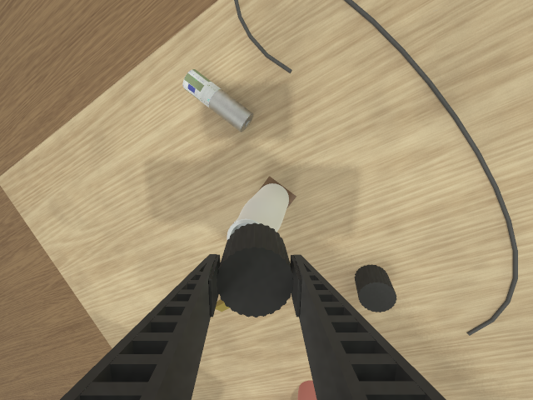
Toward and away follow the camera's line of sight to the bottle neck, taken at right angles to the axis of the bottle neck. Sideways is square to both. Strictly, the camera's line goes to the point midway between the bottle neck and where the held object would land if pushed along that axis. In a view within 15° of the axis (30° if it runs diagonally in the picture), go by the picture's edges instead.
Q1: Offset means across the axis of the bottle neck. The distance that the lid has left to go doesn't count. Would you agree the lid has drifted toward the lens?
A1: Yes
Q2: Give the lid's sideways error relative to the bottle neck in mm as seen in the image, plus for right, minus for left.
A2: +8 mm
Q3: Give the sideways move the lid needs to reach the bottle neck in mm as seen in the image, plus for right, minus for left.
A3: -8 mm
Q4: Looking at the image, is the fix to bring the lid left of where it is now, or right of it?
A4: The fix is to bring it left.
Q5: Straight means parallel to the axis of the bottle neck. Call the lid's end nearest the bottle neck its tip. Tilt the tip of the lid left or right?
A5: Right
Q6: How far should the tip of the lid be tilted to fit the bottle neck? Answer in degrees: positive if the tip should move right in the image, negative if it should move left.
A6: +10°
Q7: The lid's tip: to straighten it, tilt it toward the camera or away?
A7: Toward, by 6°.
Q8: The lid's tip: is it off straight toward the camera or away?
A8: Away, by 6°.
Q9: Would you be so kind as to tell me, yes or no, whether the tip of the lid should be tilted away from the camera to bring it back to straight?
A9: No
